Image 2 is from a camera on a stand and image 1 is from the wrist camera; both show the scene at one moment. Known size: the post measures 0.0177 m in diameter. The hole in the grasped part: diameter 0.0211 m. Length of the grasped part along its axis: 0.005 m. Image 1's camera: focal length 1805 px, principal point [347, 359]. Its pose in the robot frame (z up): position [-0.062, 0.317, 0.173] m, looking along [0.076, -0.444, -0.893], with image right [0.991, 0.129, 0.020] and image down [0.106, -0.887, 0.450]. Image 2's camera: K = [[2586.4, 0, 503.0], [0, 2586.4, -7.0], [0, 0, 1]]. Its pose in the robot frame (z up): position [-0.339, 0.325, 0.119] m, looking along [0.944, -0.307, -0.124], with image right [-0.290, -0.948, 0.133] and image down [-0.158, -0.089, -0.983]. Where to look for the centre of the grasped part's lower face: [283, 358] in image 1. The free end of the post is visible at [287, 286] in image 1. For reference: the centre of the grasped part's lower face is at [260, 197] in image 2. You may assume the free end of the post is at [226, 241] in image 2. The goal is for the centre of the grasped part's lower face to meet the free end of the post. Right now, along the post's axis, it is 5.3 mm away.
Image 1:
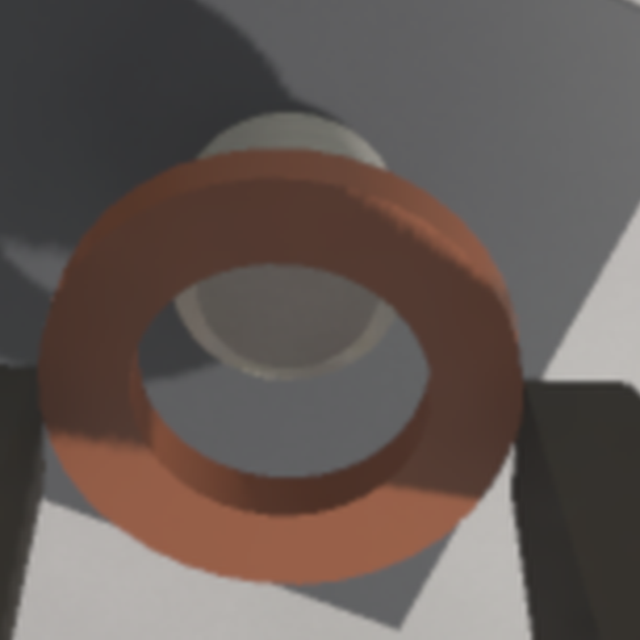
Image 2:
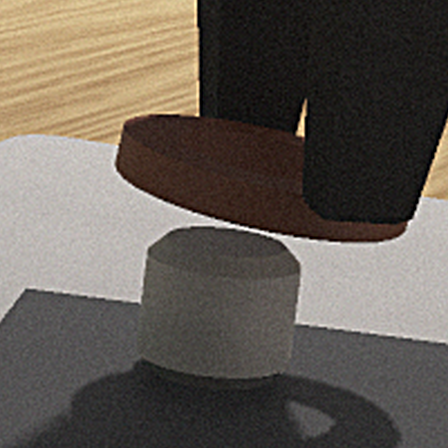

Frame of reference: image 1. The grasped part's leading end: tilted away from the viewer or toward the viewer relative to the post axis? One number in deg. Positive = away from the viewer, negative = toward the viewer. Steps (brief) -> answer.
If it were straight, the grasped part would be seen about 27° from end-on
It's seen about 33° from end-on
Its rear end leans 33 - 27 = 6° away from the viewer, so its leading end points toward the viewer
Answer: -6
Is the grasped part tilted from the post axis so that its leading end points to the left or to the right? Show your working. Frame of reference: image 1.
Leading end at [283, 358]
10 mm back along its center line: [276, 438]
If it were straight, that would be at [281, 425]
The difference has a component of 4.9 px to the left
At about 14.91 px/mm, that's 4.9 / 14.91 = 0.3 mm
Its rear end leans asin(0.3 / 10) = 2° that way, so its leading end points to the right
Answer: Right
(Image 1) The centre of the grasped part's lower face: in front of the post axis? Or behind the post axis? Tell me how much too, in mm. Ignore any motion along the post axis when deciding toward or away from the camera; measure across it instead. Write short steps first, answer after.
Image 1: leading end at [283, 358], post at [287, 286]
Image 2: leading end at [260, 197], post at [226, 241]
Let g be the gap along the axis, d the offset away from image 1's camera, and s the offset to the right in image 1
s ≈ -0.2 mm
In image 1 it looks 5.2 mm out along the axis: 0.41 g + 0.91 d = 5.2
In image 2 it looks 5.4 mm out along the axis: 0.97 g + 0.07 d + 0.22 s = 5.4
Solving: g = 5.4 mm, d = 3.3 mm
Answer: 3.3 mm behind
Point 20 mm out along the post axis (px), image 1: [285, 415]
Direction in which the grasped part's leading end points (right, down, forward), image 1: [0.02, -0.54, 0.84]
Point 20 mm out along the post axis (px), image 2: [248, 68]
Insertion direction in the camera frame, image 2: [-0.13, 0.98, 0.12]
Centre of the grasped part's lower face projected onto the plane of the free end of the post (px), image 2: [255, 242]
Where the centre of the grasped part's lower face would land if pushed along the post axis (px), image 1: [284, 326]
